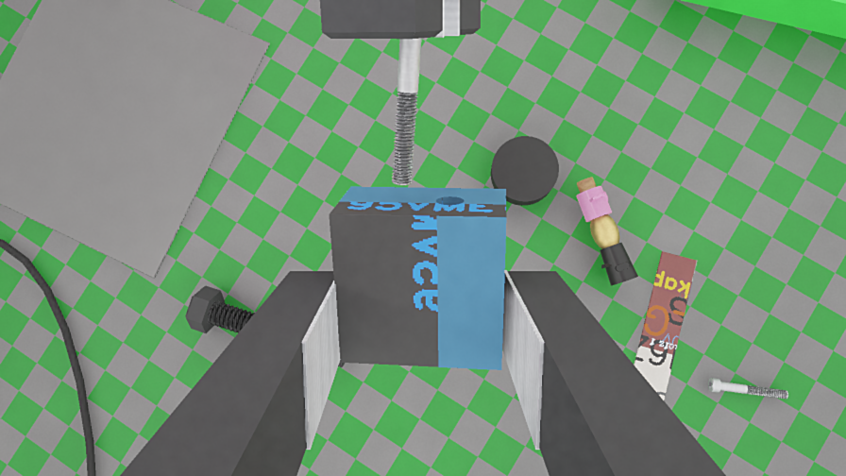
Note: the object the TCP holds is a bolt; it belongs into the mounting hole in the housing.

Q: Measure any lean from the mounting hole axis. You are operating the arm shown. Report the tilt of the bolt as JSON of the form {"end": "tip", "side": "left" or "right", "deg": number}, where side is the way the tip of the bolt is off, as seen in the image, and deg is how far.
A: {"end": "tip", "side": "left", "deg": 5}

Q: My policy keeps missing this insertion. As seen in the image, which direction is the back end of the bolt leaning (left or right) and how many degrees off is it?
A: Right, 5 degrees

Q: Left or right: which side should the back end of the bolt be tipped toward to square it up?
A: Left

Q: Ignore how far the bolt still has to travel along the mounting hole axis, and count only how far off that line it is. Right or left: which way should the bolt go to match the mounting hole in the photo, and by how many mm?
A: Right, 9.4 mm
